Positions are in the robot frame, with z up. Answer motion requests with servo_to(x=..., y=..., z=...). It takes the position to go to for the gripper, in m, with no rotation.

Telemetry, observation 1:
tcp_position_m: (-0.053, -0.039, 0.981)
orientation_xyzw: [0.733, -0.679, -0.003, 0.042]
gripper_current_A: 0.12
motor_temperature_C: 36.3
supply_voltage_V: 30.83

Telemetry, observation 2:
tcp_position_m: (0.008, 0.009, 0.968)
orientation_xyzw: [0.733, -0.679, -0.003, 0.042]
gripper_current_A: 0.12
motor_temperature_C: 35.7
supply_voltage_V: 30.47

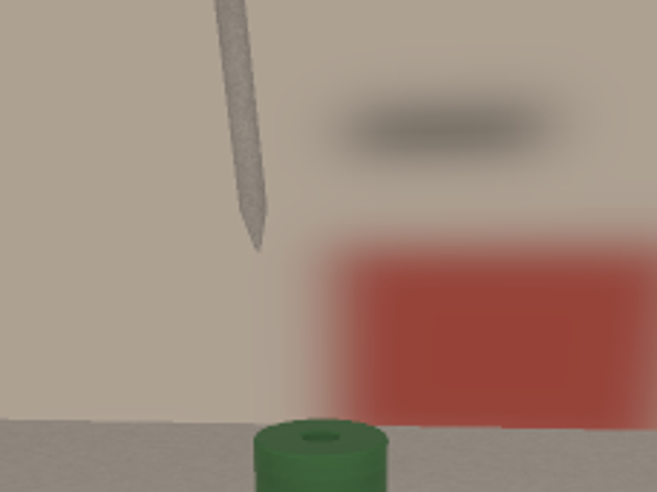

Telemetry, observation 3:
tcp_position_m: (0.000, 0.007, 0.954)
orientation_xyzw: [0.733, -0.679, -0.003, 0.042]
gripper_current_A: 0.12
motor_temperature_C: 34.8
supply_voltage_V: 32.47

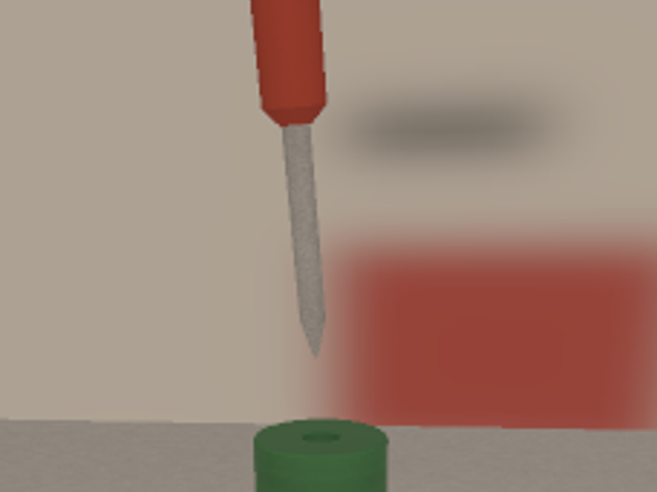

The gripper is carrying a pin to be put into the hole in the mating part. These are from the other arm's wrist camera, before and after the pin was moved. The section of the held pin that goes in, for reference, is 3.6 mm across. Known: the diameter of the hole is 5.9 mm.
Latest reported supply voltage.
32.47 V
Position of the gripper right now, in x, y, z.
(0.000, 0.007, 0.954)
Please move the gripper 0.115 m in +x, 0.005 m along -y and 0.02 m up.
servo_to(x=0.115, y=0.002, z=0.974)
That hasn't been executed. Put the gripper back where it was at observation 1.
servo_to(x=-0.053, y=-0.039, z=0.981)
